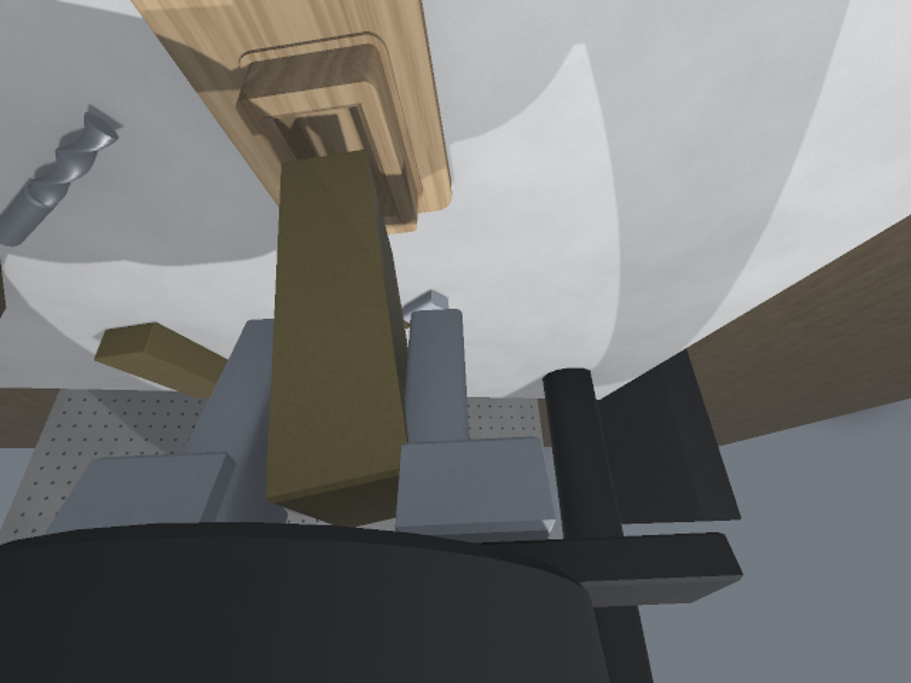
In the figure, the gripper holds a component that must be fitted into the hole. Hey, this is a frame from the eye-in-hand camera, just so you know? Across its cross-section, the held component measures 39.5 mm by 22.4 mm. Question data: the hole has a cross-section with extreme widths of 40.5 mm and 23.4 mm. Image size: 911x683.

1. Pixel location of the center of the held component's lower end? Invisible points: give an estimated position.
[344, 213]
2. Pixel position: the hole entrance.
[342, 178]
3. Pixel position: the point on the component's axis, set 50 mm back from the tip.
[356, 348]
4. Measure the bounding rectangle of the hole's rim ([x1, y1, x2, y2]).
[271, 111, 395, 227]
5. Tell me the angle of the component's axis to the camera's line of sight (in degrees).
39°
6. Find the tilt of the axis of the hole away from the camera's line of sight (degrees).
43°
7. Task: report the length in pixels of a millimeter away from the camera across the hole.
2.5
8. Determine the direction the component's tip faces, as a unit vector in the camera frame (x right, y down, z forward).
[-0.20, -0.83, 0.52]
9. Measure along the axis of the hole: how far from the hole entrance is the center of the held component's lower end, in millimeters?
10 mm
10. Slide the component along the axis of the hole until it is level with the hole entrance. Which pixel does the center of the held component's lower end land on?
[347, 189]
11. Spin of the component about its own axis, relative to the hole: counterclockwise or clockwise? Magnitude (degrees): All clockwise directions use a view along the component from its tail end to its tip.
clockwise, 5°
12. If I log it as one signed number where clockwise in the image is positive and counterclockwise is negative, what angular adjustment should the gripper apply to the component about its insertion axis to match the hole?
-5°
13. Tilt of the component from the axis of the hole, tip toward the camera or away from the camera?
away
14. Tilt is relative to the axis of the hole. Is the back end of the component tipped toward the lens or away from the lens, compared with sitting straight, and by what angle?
Toward the lens, 9°
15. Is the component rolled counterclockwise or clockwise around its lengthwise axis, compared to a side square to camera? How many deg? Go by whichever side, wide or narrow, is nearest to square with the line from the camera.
counterclockwise, 13°
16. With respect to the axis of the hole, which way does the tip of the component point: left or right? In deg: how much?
left, 7°
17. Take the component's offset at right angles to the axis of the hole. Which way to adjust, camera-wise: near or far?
Near.
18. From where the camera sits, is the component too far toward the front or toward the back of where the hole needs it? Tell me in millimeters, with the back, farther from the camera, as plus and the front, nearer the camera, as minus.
+4 mm
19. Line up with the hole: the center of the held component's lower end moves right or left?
left
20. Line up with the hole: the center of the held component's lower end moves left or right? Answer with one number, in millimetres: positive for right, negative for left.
-2
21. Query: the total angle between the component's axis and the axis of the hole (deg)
11°
